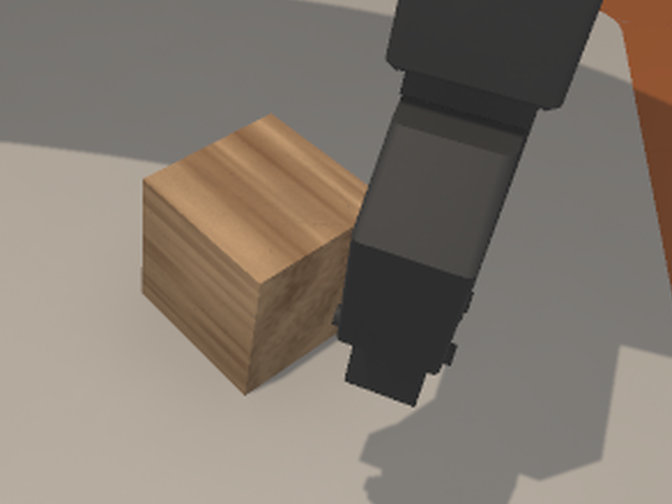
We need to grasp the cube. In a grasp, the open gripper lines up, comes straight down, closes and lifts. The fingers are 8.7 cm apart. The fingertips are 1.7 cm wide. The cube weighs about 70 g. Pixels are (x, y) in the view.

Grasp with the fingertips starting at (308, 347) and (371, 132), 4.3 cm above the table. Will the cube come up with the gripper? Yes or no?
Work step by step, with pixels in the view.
Way in: clear.
The fingers overlap it by 0.6 cm from their tips.
They meet a corner or a slope.
That's too steep for friction to hold.
Answer: No
